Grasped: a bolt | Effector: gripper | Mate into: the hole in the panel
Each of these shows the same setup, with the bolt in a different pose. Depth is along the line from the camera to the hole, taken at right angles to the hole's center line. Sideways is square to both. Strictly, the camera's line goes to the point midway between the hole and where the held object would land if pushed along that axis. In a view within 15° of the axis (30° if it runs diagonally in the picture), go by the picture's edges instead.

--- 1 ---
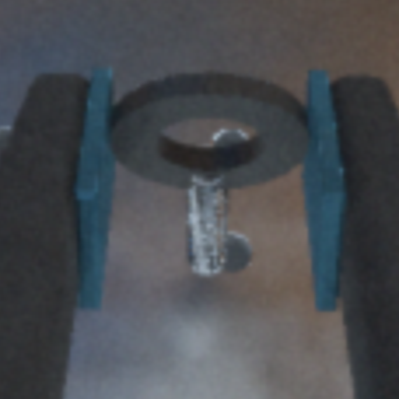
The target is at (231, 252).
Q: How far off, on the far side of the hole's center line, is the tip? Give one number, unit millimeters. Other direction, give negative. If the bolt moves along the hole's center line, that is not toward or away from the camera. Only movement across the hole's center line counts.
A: -2.9
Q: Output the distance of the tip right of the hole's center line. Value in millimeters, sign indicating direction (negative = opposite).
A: -2.7
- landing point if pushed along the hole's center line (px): (205, 276)

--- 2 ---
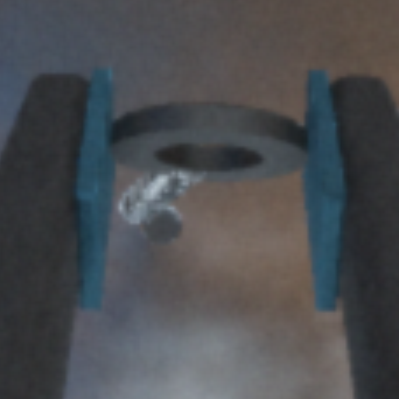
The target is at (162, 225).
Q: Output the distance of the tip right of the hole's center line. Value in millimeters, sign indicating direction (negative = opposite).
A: -2.6
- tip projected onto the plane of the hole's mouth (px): (138, 225)

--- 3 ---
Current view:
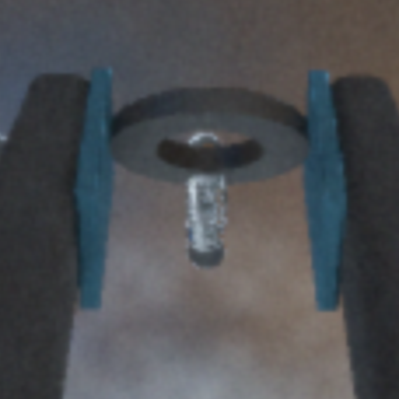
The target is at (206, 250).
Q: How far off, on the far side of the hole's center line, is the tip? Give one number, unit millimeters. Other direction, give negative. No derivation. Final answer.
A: -4.1
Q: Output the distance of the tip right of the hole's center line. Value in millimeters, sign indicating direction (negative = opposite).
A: -0.2
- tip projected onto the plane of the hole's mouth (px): (204, 283)

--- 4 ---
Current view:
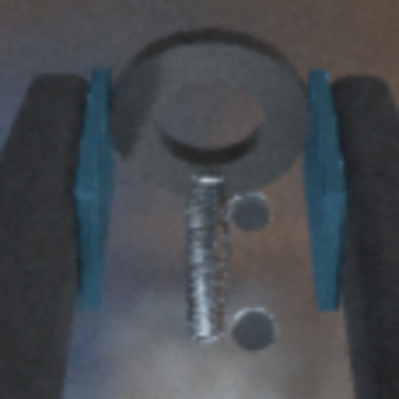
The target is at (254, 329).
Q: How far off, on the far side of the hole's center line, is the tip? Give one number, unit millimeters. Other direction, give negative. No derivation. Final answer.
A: -0.5
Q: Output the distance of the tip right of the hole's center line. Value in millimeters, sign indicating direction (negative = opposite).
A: -4.7
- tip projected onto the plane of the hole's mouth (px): (206, 330)

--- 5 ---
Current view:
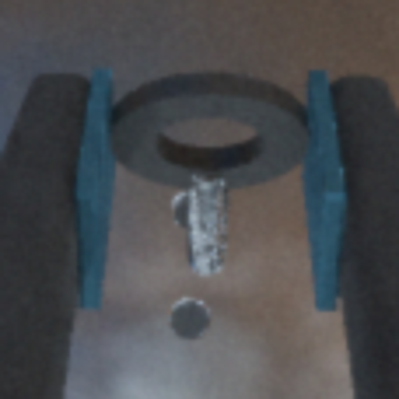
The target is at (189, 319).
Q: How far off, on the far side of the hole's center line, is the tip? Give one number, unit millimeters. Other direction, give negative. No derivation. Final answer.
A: +3.3
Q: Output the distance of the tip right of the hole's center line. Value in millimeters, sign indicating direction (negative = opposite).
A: +1.1
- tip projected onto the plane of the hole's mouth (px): (202, 291)

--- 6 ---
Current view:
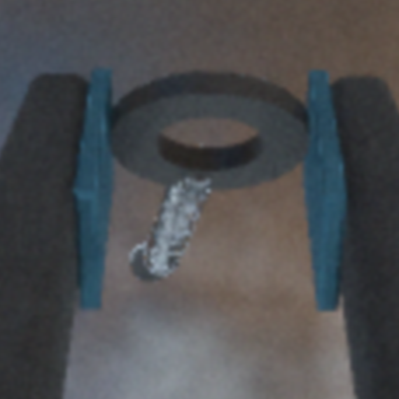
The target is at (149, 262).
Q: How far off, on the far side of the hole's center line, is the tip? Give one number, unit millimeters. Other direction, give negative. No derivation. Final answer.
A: -2.7
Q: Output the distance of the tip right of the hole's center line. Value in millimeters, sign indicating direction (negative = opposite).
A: +1.2
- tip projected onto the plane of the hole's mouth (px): (160, 286)

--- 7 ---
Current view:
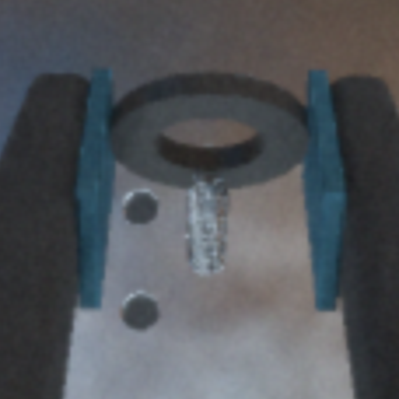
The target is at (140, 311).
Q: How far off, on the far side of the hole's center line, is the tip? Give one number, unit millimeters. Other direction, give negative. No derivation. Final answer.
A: -3.4
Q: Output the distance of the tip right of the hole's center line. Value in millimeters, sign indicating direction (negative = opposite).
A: +8.8
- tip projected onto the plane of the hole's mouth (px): (220, 310)

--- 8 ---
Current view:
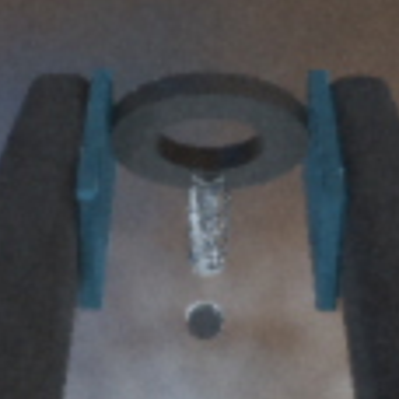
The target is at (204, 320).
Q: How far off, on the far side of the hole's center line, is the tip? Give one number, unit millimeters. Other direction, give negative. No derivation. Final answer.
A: 0.0
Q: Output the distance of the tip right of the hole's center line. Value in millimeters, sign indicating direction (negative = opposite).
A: 0.0
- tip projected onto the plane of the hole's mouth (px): (204, 320)
